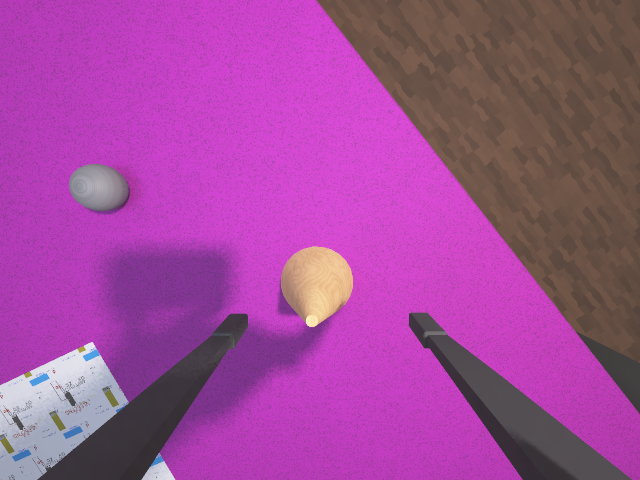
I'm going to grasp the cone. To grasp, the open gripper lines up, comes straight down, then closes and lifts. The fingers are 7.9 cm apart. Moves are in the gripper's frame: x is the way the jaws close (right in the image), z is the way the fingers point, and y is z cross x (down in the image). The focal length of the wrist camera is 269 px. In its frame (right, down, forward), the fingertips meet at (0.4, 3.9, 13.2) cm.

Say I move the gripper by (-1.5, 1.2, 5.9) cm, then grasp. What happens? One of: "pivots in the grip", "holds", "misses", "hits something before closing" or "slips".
holds

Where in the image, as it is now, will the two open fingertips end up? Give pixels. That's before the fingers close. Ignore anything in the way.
(252, 301) and (362, 301)

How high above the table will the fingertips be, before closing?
6.1 cm
